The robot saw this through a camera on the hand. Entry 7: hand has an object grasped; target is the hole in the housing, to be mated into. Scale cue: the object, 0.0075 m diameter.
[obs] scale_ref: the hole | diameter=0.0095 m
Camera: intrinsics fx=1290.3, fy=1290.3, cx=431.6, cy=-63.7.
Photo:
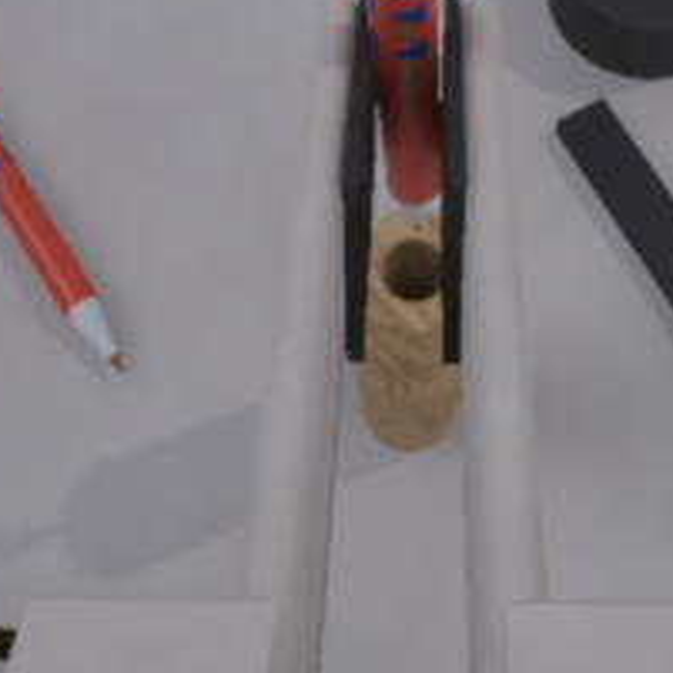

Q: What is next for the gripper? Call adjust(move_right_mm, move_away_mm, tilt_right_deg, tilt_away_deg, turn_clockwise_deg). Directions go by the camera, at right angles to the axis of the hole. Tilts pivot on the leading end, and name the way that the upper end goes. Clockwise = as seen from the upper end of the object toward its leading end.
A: adjust(-0.3, -1.7, 2, -2, 0)
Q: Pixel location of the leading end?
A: [417, 230]
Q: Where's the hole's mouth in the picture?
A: [414, 268]
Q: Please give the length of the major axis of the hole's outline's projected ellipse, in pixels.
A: 65 px
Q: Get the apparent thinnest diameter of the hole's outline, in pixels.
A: 62 px
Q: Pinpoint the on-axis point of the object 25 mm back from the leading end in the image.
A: [411, 141]
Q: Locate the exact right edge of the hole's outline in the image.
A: [446, 269]
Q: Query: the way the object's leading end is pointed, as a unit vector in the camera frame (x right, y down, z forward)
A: [0.02, 0.62, 0.79]
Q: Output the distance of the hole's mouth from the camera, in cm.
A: 19.3 cm
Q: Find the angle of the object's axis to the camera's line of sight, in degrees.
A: 25 deg
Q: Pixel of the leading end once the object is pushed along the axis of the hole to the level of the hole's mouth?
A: [416, 257]
